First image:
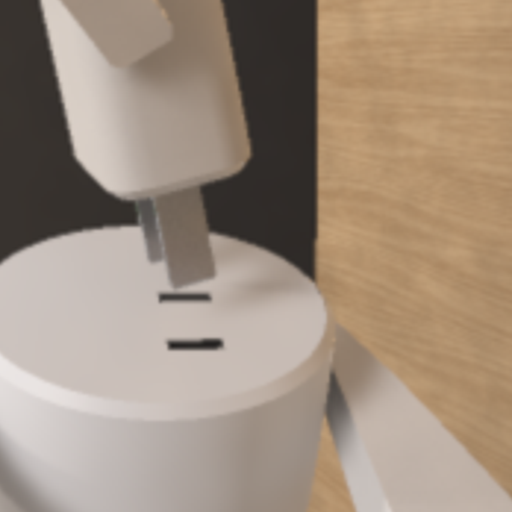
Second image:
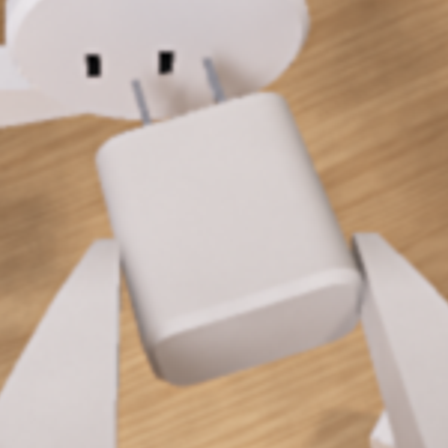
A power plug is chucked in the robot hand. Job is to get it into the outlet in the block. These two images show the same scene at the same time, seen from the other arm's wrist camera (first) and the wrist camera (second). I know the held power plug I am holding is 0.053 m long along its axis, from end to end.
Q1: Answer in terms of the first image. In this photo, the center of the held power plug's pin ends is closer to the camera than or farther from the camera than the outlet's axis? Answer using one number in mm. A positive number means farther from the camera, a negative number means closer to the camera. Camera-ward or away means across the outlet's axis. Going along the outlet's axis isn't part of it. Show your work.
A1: The first image: tip at [181, 270], outlet at [189, 320]
The second image: tip at [173, 79], outlet at [130, 64]
Let g be the gap along the axis, d the offset away from the first image's camera, and s the offset to the right in the first image
s ≈ -1.6 mm
In the first image it looks 7.0 mm out along the axis: 0.86 g + 0.51 d = 7.0
In the second image it looks 7.3 mm across the axis (right is positive): 0.99 d - 0.16 s = 7.3
Solving: g = 3.9 mm, d = 7.1 mm
Answer: 7.1

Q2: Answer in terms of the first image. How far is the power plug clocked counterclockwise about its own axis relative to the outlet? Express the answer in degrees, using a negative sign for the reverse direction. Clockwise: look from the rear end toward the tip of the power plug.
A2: 10

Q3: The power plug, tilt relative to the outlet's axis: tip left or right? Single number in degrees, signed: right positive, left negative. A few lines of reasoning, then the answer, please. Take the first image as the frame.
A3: Tip at [181, 270]
20 mm back along its center line: [153, 134]
If it were straight, that would be at [188, 138]
The difference has a component of 35.1 px left
At about 7.39 px/mm, that's 35.1 / 7.39 = 4.7 mm
Its rear end leans asin(4.7 / 20) = 14° that way, so its tip points right
Answer: 14

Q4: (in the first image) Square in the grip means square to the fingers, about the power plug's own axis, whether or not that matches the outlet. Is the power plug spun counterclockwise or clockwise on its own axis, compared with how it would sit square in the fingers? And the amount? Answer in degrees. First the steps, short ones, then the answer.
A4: Across its tip, its midline runs from [160, 276] to [202, 264]
Square in the fingers, that would run from [159, 274] to [203, 265]
So it's rolled about 11° counterclockwise
Answer: Counterclockwise, 11 degrees

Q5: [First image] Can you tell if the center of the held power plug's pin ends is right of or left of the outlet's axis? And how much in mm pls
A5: Left, 1.6 mm

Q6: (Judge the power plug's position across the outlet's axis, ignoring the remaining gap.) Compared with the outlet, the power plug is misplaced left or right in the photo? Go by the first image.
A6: Left

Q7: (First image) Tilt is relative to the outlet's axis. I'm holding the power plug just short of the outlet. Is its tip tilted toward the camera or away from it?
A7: Toward the camera.

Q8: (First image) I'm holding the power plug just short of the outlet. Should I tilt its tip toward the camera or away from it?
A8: Away from the camera.
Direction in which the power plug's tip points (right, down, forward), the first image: [0.22, 0.97, 0.13]
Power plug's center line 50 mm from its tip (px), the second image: [253, 320]
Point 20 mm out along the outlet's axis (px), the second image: [135, 165]
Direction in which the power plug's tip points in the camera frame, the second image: [-0.20, -0.61, 0.76]
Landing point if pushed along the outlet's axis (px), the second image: [171, 60]
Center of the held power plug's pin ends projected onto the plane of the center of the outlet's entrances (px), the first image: [179, 294]
